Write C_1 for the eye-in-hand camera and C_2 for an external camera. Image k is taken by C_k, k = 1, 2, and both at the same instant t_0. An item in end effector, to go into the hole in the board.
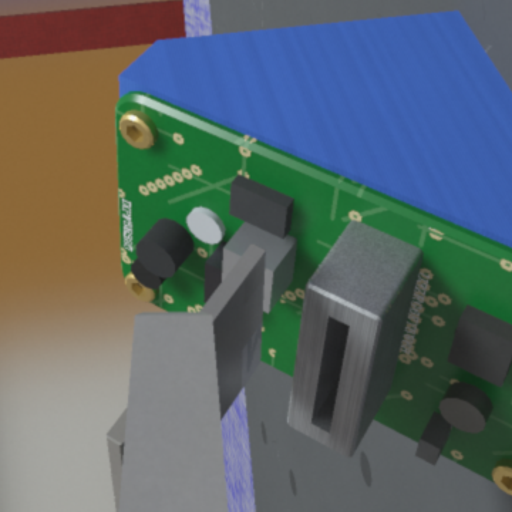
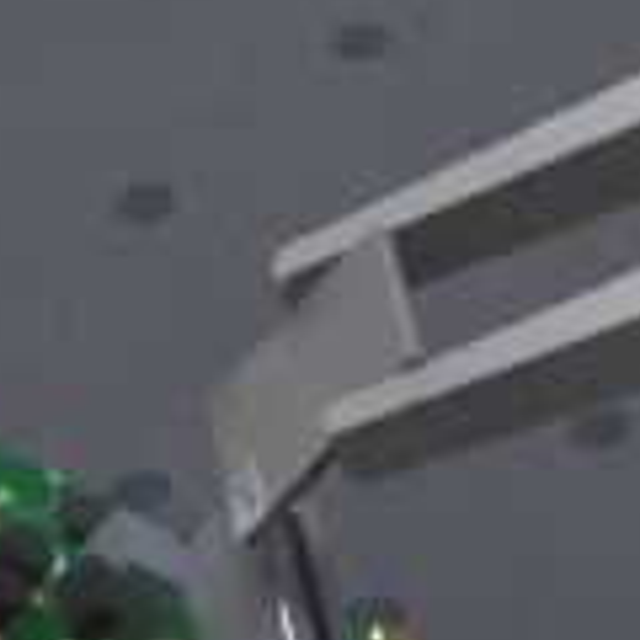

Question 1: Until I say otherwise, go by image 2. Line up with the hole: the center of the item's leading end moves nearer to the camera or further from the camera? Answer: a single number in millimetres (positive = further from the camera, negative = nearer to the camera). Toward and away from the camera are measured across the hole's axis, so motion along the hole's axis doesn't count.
-2.5
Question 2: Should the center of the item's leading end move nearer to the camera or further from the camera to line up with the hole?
Nearer
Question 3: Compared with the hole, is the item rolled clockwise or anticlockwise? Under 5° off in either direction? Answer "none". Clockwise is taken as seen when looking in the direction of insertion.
none
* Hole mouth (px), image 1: (329, 377)
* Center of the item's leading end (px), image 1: (256, 305)
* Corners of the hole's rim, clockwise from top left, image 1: (328, 315), (349, 326), (329, 433), (310, 423)
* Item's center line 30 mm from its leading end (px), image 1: (129, 483)
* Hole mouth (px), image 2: (307, 579)
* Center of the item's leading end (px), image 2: (228, 477)
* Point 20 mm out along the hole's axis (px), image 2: (415, 461)
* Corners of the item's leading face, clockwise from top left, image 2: (205, 406), (219, 413), (252, 549), (237, 543)
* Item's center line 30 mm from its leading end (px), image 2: (390, 302)
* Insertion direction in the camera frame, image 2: [-0.66, 0.70, 0.26]
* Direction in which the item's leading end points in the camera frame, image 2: [-0.67, 0.69, 0.28]
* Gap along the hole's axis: 1.9 mm
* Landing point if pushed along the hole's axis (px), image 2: (218, 488)
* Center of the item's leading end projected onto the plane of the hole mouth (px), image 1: (263, 295)
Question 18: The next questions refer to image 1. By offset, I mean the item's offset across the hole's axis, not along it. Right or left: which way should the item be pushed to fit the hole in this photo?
It should be pushed to the right.
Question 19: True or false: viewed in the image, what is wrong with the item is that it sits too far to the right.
False
